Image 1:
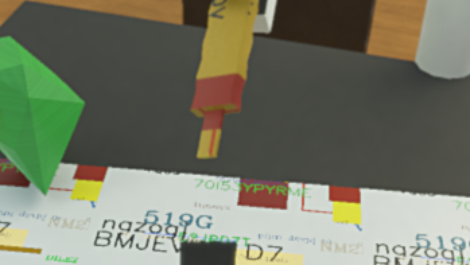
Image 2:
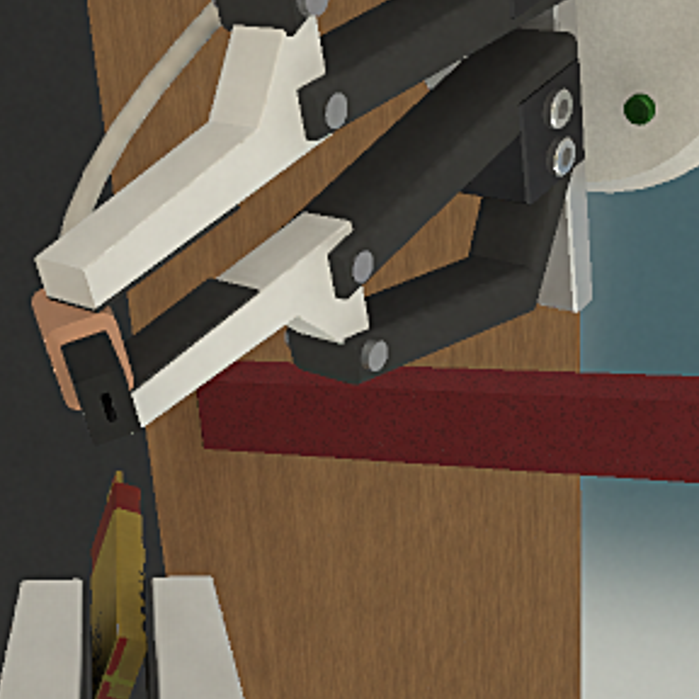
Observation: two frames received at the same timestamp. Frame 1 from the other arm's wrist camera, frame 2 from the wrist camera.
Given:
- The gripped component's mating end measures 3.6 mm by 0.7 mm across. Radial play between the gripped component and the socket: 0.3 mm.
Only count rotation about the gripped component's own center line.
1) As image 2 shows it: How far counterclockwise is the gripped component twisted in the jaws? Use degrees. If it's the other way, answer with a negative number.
-18

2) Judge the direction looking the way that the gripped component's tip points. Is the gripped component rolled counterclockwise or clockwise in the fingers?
clockwise
